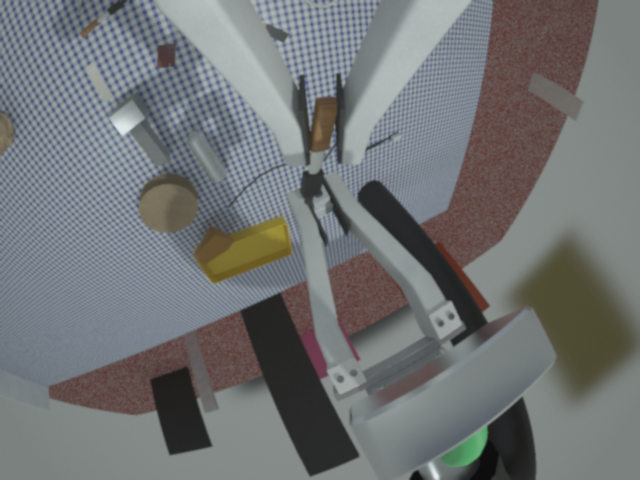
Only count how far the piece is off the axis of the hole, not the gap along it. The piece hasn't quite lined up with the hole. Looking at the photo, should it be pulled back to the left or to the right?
It should be pulled back to the right.
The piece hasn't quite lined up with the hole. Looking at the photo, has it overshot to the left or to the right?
It has overshot to the left.
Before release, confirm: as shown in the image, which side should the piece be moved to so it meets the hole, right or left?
Right
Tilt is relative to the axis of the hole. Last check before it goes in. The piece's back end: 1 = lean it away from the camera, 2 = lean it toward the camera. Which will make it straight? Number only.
2
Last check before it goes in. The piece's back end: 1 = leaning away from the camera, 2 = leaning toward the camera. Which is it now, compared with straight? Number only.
1
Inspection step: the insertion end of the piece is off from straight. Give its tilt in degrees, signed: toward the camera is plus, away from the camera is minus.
13°
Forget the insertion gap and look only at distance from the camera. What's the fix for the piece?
Move it away from the camera.
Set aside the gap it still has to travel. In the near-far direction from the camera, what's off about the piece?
It's too near the camera.
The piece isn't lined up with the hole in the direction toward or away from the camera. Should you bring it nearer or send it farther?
Farther
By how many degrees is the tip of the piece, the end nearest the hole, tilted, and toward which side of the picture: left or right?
12° to the left
